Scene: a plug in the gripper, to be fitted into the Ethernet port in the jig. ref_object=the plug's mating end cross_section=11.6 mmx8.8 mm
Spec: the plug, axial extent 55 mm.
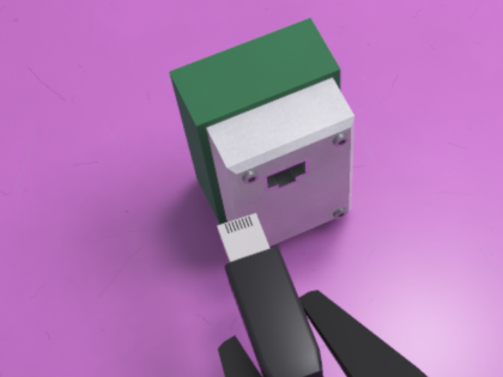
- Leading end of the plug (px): (238, 225)
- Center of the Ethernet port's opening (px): (286, 174)
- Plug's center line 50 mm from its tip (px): (293, 370)
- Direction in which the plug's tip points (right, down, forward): [-0.36, -0.79, 0.49]
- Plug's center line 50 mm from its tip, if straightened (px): (312, 373)
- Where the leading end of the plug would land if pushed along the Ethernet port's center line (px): (229, 208)
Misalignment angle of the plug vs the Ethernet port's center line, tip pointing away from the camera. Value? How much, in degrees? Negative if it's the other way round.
9
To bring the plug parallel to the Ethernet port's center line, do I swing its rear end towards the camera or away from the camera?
Away
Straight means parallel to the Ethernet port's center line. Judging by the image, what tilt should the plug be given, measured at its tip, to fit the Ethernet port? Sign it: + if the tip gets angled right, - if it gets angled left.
-4°
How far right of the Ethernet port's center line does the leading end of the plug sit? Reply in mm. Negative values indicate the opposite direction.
-19.0
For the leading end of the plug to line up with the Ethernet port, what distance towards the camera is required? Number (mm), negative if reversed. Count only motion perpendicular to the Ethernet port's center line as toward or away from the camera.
3.2
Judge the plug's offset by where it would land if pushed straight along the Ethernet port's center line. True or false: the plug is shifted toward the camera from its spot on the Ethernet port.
False
